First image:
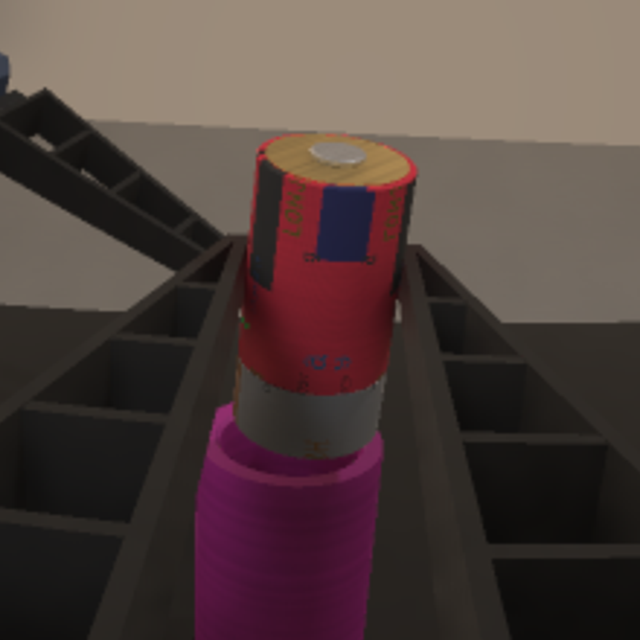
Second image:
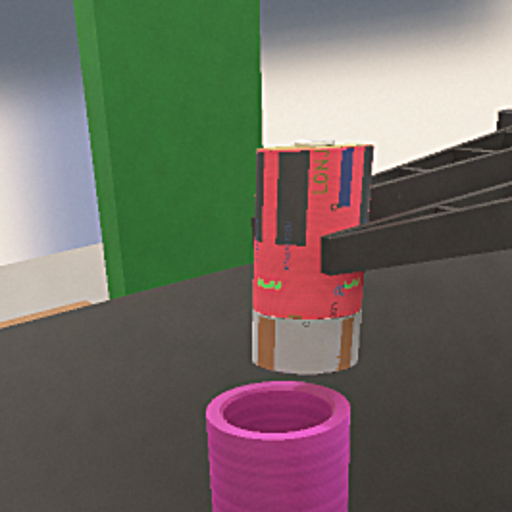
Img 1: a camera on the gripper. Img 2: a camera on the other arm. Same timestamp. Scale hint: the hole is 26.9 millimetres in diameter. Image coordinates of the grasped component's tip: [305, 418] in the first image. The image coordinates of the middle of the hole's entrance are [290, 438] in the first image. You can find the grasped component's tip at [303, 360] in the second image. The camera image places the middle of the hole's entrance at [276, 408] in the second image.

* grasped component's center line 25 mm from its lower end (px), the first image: [320, 296]
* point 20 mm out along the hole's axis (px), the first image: [296, 344]
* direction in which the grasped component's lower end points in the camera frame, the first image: [-0.12, 0.96, 0.27]
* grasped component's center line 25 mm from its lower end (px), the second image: [308, 258]
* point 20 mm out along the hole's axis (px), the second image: [275, 331]
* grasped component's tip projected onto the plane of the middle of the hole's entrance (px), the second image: [304, 395]
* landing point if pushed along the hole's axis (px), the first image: [302, 464]
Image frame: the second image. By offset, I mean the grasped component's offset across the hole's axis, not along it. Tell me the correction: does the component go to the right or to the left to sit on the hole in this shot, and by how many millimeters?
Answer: To the left, 6.8 millimeters
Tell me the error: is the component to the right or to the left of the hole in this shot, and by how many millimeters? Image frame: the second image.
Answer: To the right, 6.8 millimeters
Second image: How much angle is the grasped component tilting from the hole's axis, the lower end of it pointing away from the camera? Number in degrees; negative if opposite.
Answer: -5
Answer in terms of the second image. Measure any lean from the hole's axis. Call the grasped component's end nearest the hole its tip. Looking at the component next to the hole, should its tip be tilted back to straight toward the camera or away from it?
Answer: Its tip should be tilted back away from the camera.
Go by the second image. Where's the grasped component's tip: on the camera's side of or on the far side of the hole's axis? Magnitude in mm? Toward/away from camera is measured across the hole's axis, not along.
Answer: 7.4 mm to the far side
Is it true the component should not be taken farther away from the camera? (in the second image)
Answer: Yes
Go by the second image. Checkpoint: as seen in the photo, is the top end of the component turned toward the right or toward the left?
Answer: right
